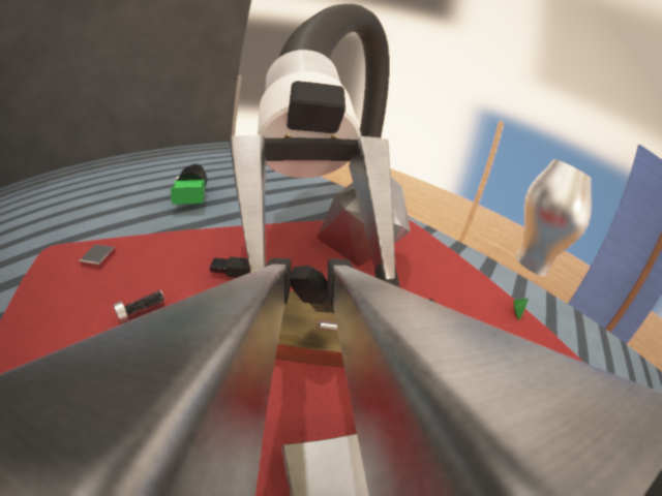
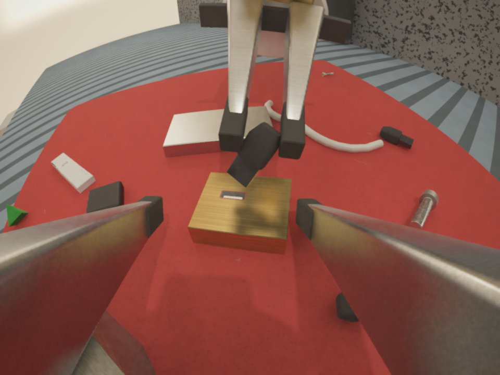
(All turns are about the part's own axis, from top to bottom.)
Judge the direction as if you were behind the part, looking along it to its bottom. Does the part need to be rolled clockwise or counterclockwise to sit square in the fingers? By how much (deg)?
Counterclockwise, 20 degrees

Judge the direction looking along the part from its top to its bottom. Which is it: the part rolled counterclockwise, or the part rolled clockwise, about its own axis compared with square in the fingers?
Clockwise

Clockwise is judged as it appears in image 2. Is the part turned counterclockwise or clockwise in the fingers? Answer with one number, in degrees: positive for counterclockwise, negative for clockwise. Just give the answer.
-20
